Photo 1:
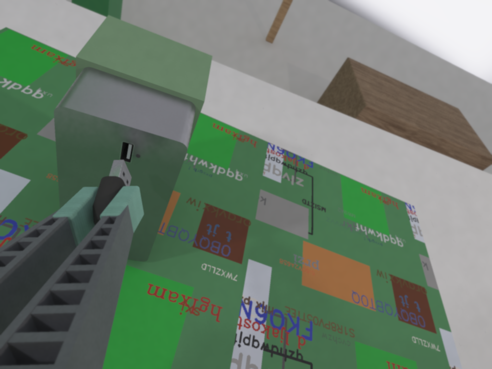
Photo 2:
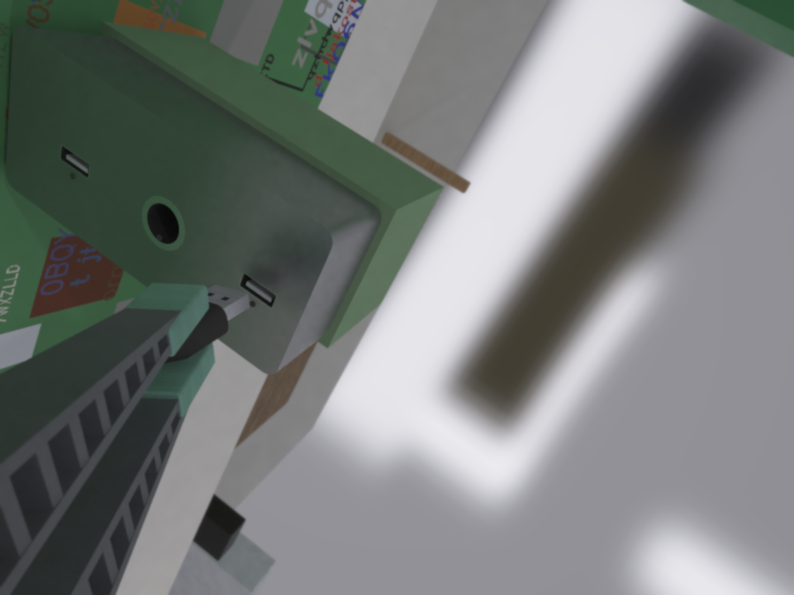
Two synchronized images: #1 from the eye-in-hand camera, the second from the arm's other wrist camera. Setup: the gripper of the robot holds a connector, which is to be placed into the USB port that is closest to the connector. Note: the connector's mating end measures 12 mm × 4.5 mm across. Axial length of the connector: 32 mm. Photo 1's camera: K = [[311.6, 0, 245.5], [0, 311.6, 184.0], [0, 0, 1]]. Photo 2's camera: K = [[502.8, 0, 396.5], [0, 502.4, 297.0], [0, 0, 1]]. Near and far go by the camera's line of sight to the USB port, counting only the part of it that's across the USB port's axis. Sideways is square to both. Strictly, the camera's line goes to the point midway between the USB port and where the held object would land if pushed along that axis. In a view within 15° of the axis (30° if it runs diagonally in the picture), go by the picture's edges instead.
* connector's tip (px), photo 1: (123, 168)
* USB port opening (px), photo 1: (126, 152)
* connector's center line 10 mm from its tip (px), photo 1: (118, 185)
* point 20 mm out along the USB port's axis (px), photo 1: (114, 185)
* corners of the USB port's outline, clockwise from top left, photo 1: (122, 141), (133, 144), (130, 162), (120, 159)
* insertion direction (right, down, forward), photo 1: [0.01, -0.75, 0.66]
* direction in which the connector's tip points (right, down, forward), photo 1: [-0.06, -0.77, 0.64]
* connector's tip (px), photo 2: (232, 295)
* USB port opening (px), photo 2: (257, 290)
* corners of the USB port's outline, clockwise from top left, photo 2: (244, 273), (276, 295), (271, 307), (239, 285)
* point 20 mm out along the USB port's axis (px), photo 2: (210, 315)
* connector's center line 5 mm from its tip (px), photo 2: (220, 302)
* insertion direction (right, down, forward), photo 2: [0.38, -0.34, 0.86]
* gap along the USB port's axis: 7.8 mm
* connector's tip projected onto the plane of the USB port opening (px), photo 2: (249, 287)
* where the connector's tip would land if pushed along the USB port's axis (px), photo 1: (127, 156)

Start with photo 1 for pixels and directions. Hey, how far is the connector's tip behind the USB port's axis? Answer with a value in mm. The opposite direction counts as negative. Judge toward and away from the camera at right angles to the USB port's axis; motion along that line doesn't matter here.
2.7

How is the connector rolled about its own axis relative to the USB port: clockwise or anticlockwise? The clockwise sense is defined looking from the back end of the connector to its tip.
anticlockwise

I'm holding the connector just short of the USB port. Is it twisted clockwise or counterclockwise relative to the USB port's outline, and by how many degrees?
Counterclockwise, 22.8 degrees.

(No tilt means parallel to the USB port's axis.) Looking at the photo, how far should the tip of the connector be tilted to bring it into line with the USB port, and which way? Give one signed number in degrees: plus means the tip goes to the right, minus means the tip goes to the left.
4.1°
